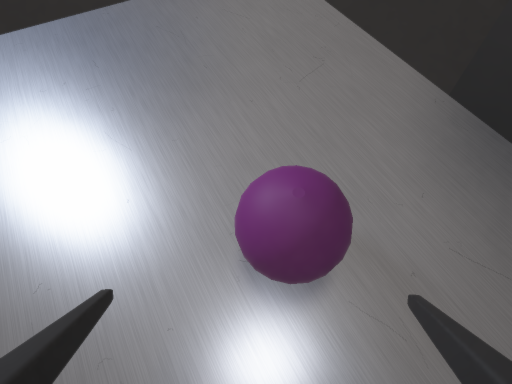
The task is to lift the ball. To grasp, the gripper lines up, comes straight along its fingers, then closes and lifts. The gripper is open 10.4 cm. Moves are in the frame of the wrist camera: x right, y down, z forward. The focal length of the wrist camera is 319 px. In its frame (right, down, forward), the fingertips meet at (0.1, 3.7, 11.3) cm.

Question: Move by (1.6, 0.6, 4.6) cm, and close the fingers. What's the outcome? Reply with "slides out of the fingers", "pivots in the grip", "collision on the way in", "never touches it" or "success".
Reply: slides out of the fingers
